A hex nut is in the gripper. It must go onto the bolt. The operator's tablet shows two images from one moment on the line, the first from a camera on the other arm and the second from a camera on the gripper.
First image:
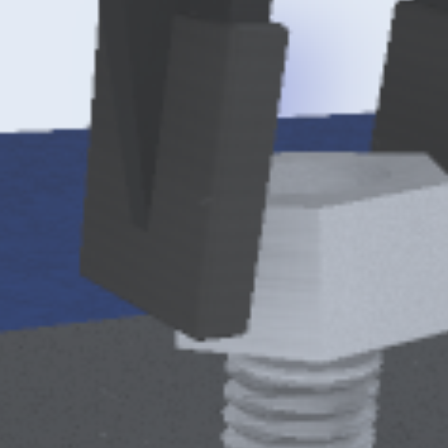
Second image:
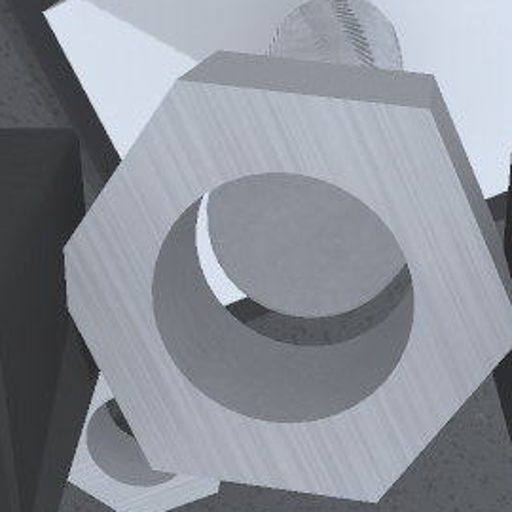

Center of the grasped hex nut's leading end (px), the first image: (307, 318)
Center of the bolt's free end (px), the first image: (304, 346)
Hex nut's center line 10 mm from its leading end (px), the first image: (305, 236)
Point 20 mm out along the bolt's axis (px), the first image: (315, 182)
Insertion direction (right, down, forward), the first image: [-0.03, 0.89, 0.45]
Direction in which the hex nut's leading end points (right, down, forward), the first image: [0.06, 0.90, 0.43]
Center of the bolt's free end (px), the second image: (309, 225)
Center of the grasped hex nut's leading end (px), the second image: (307, 241)
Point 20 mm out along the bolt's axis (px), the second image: (294, 312)
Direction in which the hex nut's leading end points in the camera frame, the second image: [0.13, -0.34, 0.93]
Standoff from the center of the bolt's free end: 3.7 mm
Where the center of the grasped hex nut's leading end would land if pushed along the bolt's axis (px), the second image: (309, 227)
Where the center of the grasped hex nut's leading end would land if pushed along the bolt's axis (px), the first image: (305, 347)

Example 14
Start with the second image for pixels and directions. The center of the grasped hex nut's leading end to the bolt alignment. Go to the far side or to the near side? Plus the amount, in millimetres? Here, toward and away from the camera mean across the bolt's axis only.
0.2 mm to the near side

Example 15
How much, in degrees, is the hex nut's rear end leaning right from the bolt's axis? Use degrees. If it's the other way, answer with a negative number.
-4

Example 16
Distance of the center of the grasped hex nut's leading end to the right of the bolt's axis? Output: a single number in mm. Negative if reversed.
0.0

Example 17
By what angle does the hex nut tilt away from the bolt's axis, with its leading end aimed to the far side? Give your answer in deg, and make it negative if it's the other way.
4

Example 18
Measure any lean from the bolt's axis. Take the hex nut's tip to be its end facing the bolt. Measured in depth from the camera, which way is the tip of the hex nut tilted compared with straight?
Away from the camera

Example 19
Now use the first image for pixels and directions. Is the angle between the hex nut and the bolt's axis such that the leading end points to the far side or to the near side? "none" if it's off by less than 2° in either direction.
none

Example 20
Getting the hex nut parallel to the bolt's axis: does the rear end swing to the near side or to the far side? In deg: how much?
1° to the near side
